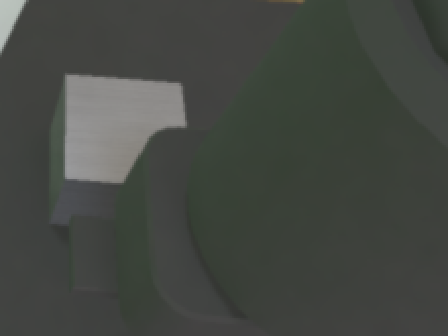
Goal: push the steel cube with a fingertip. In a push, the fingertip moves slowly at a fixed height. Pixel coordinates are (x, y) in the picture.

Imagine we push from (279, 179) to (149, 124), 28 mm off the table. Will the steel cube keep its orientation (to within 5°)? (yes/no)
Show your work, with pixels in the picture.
In the picture, it goes mostly left.
The center of mass is at (112, 156). Projected to the push's height, it's at (117, 147).
The push's line passes above the center of mass.
Pushing left, above the center of mass, turns it counterclockwise.
Answer: no
